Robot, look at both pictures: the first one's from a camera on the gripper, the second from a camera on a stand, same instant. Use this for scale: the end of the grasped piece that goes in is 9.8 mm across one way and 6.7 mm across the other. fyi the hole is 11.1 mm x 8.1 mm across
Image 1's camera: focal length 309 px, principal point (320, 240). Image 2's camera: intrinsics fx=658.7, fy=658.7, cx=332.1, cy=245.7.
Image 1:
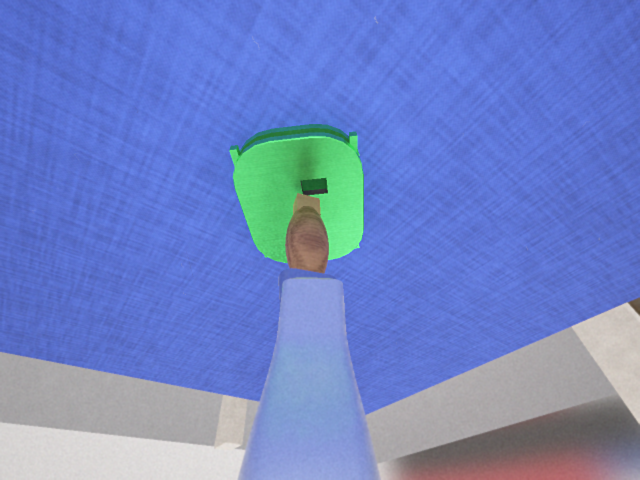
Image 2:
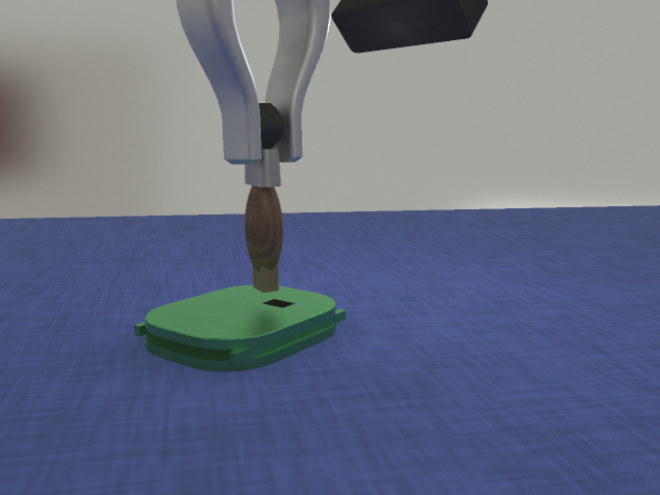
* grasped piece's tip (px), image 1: (306, 201)
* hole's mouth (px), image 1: (314, 187)
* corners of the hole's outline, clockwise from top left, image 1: (300, 180), (326, 177), (328, 193), (303, 195)
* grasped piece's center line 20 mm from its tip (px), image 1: (307, 234)
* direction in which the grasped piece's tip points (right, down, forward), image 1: [-0.05, -0.72, 0.70]
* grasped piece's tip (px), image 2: (265, 289)
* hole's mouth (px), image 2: (278, 303)
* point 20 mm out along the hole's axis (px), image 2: (278, 254)
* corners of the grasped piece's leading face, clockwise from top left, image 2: (253, 287), (268, 285), (278, 290), (263, 293)
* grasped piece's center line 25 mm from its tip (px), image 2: (263, 226)
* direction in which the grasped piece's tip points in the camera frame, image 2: [0.01, 0.98, 0.21]
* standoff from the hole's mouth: 5.8 mm
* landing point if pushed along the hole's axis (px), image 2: (265, 303)
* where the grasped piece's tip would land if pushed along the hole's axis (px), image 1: (306, 193)

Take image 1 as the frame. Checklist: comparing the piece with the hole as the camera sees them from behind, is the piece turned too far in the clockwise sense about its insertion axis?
Yes

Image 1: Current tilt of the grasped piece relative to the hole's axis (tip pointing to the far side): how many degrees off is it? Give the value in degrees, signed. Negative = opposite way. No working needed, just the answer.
-2

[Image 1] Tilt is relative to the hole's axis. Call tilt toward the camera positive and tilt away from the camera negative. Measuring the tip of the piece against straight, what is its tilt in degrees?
+2°

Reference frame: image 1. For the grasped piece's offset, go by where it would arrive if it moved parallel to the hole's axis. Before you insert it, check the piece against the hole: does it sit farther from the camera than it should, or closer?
Farther

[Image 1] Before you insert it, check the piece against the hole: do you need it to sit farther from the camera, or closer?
Closer

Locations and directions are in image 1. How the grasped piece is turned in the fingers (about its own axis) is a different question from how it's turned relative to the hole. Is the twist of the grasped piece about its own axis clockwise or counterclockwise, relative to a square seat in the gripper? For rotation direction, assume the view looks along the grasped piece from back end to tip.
clockwise

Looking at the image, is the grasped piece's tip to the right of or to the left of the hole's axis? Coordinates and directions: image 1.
left

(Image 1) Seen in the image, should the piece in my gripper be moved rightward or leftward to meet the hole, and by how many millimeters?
Rightward, 3.8 mm
